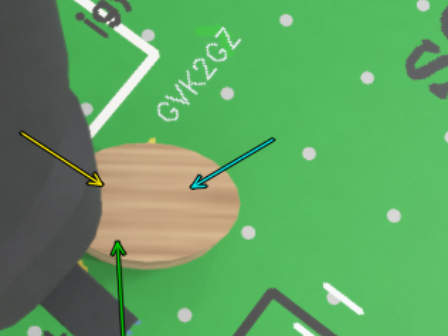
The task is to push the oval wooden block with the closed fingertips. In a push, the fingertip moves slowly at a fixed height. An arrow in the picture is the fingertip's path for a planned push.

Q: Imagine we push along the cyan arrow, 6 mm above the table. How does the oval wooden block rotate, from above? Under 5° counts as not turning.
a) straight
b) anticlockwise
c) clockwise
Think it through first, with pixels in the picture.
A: The push goes from [273, 139] to [192, 186].
In the picture, it goes mostly left.
The center of mass is at [146, 209]. Projected to the push's height, it's at [145, 213].
The push's line passes through the center of mass.
Pushing left, through the center of mass, slides it with almost no turn.
Answer: a
